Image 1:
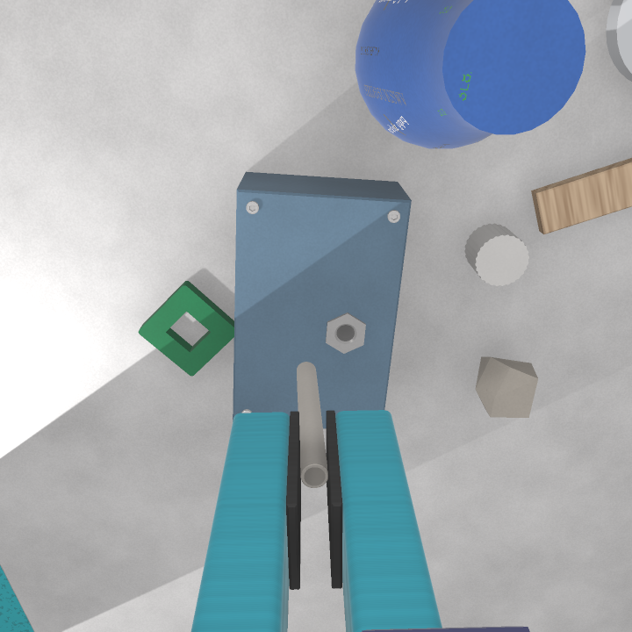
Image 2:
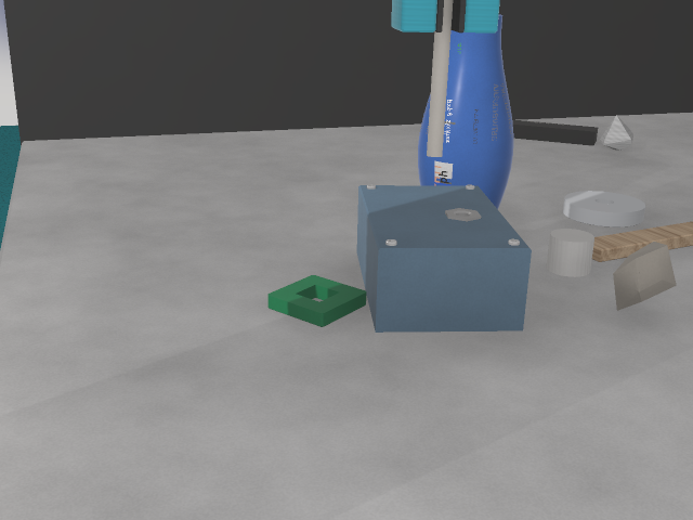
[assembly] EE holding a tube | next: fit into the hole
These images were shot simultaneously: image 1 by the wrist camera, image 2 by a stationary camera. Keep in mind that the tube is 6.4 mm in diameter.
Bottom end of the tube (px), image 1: (306, 370)
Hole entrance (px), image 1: (345, 334)
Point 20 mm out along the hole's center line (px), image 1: (349, 359)
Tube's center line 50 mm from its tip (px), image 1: (312, 449)
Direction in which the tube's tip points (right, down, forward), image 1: [-0.05, -0.30, 0.95]
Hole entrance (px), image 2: (462, 213)
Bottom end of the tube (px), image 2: (434, 156)
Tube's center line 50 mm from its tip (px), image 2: (442, 29)
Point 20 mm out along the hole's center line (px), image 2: (466, 167)
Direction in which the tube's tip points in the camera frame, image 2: [-0.04, 0.97, 0.26]
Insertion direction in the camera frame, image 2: [-0.02, 0.94, 0.35]
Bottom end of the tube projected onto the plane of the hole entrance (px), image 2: (430, 215)
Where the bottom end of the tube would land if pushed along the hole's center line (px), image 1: (306, 338)
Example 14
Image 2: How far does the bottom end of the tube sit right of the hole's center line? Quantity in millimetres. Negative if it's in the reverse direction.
-13.4
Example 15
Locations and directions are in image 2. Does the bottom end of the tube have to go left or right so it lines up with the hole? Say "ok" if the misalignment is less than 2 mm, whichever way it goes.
Right
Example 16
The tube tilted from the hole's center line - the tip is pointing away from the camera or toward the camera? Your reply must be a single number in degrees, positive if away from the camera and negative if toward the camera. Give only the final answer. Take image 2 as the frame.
-5
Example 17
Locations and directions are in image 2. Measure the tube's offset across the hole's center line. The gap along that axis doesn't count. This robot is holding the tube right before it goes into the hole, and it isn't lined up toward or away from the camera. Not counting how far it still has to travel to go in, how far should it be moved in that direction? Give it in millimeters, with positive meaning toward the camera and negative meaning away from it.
-5.3 mm
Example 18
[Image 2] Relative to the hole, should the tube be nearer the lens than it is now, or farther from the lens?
Farther
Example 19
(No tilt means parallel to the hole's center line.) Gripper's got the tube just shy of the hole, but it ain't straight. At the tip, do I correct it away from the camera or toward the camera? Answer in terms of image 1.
Toward
